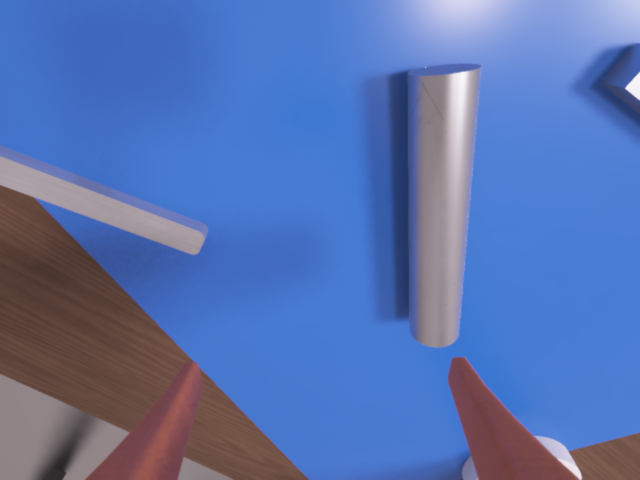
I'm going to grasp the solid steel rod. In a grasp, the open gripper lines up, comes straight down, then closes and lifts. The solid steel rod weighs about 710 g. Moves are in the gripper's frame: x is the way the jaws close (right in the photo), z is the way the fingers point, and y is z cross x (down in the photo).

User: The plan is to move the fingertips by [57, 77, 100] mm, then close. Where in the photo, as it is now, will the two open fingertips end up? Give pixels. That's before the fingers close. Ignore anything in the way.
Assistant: [360, 325] and [474, 322]

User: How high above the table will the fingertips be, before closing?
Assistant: 8 mm

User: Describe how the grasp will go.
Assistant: It swings in the fingers, since they grip too far from its center of mass.

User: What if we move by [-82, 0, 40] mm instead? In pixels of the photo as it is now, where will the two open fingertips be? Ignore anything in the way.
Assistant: [11, 290] and [197, 287]

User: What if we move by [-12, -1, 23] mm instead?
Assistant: [181, 315] and [391, 311]
